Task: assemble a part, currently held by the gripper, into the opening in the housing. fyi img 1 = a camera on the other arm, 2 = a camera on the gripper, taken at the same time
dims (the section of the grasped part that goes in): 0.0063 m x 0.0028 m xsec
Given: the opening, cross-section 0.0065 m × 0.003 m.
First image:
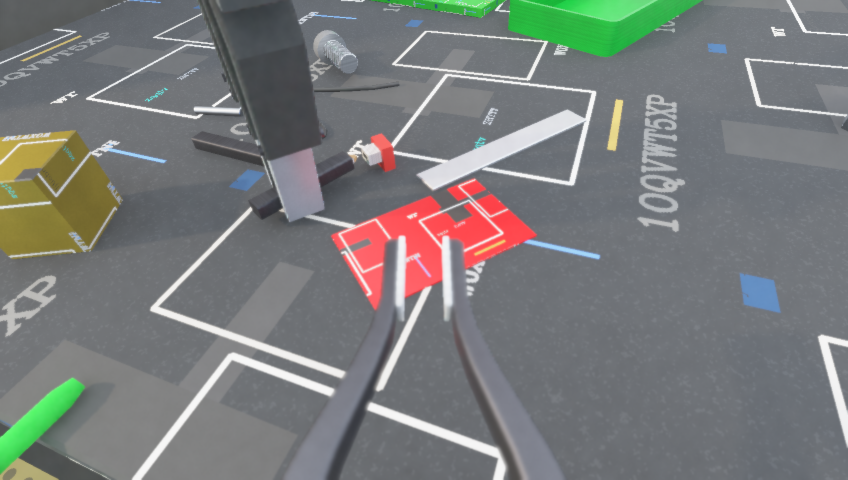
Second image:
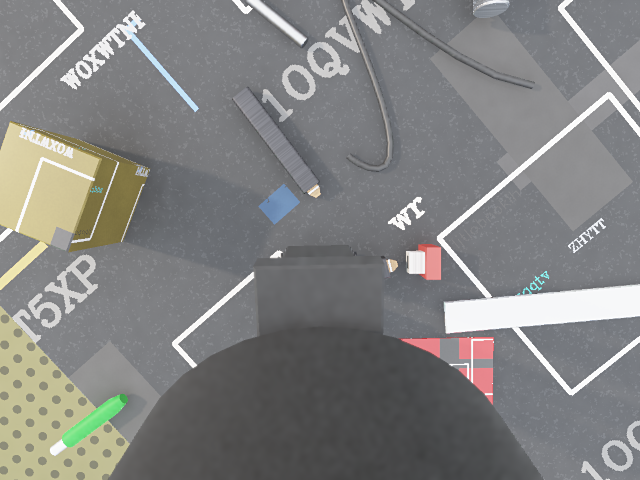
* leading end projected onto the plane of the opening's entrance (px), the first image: (364, 153)
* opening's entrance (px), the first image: (365, 156)
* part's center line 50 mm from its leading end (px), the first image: (278, 197)
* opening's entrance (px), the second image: (407, 262)
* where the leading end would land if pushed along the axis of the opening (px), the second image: (408, 263)
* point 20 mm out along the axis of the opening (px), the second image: (367, 262)
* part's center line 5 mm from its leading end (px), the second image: (387, 266)
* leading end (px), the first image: (355, 156)
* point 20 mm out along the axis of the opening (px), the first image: (332, 167)
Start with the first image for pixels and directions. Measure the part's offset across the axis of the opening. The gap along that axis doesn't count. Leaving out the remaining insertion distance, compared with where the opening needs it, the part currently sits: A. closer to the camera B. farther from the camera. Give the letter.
A
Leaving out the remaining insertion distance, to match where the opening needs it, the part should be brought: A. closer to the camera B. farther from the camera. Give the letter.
B
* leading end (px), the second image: (397, 263)
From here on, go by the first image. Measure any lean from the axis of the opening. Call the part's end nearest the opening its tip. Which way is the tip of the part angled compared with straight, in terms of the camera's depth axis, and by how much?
Away from the camera, 11°
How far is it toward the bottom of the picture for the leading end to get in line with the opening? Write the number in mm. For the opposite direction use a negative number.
1.9
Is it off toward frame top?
Yes
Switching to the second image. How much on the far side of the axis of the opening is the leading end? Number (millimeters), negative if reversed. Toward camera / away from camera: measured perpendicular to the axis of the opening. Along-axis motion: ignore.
-2.4
